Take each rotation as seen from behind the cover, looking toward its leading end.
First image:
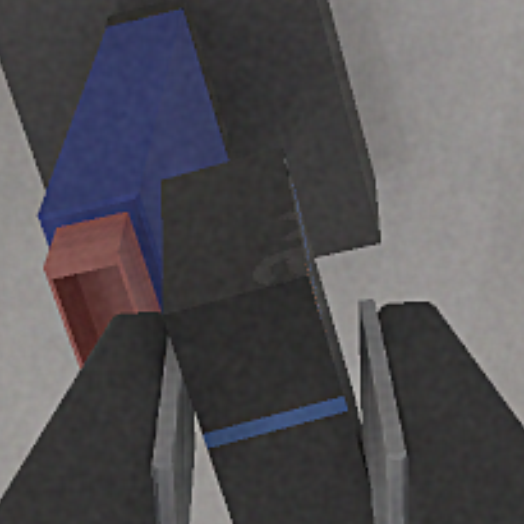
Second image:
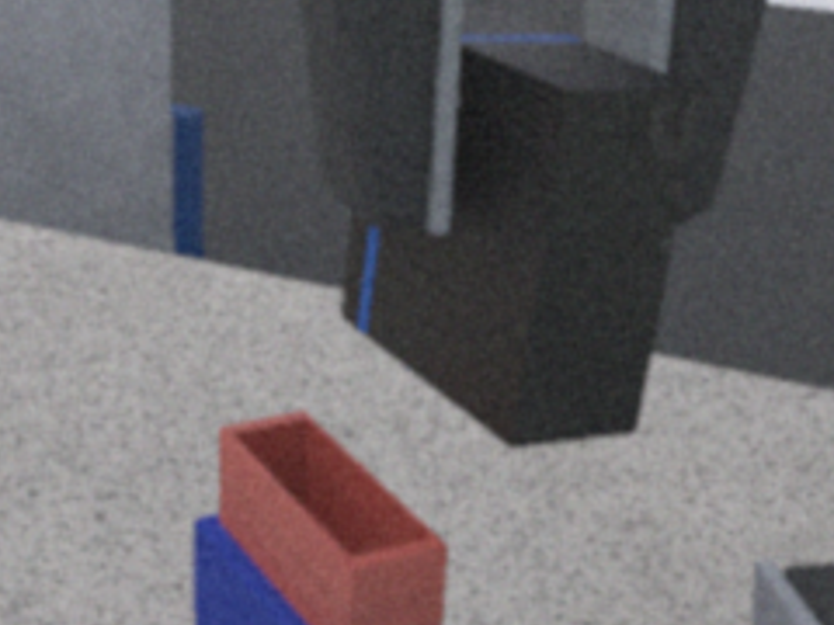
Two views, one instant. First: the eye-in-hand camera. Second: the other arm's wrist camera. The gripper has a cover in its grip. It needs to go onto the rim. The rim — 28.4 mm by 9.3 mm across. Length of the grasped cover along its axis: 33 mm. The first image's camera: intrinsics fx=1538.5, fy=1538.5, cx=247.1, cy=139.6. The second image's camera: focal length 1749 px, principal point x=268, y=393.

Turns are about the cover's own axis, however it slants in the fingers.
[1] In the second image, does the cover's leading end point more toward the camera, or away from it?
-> away

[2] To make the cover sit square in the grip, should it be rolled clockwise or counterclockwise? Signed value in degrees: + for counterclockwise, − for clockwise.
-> -13
